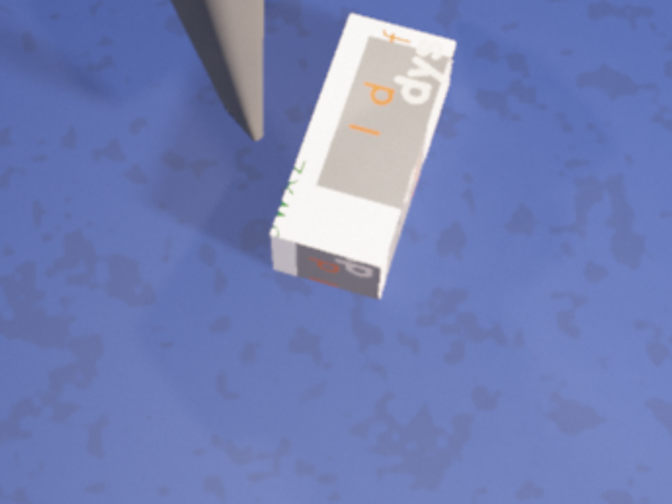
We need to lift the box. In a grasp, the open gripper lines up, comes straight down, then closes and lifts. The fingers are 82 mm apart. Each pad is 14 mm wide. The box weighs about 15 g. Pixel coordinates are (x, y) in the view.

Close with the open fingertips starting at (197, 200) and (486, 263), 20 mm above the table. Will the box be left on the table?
No
